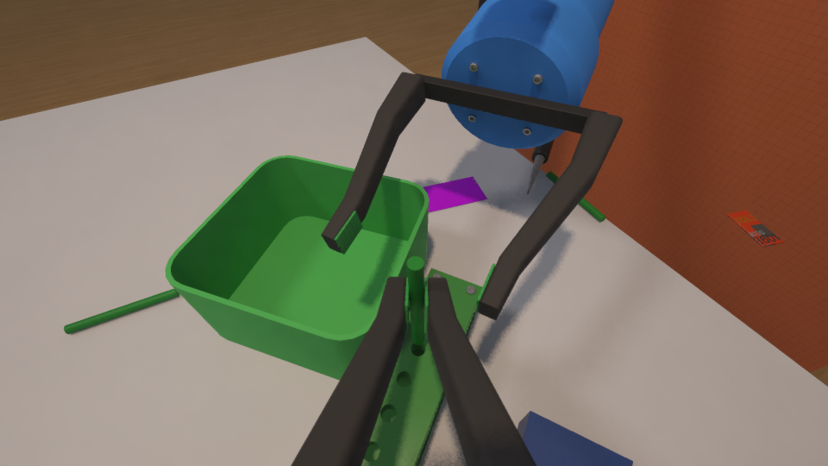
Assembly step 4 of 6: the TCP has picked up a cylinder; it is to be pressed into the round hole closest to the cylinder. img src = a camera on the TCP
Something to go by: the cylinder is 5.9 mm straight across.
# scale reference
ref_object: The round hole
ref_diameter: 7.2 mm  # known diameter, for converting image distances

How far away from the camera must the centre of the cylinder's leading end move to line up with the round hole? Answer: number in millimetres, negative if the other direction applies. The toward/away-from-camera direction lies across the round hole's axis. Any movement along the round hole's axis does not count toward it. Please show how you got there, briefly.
Tip at [418, 339], round hole at [418, 348]
Gap along the axis ≈ 8.3 mm
Pushed straight in, it lands at [418, 346]
Its miss has a component of 2.6 px away from the camera
Scale that way ≈ 1.99 px/mm
Offset = 2.6 / 1.99 = 1.3 mm
=> -1.3
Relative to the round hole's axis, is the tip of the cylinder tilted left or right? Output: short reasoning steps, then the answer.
Tip at [418, 339]
50 mm back along its center line: [416, 282]
If it were straight, that would be at [420, 281]
The difference has a component of 3.8 px left
At about 2.75 px/mm, that's 3.8 / 2.75 = 1.4 mm
Its rear end leans asin(1.4 / 50) = 2° that way, so its tip points right
=> Right
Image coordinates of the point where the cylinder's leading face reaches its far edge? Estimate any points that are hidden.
[418, 333]
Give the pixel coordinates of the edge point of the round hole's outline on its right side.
[425, 349]
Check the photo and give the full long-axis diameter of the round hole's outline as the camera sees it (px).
15
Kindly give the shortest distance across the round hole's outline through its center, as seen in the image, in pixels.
14
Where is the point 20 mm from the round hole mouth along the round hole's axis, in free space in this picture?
[418, 330]
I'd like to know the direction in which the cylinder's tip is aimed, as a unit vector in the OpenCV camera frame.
[0.03, 0.65, 0.76]
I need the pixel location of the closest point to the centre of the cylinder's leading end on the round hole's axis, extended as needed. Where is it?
[418, 341]
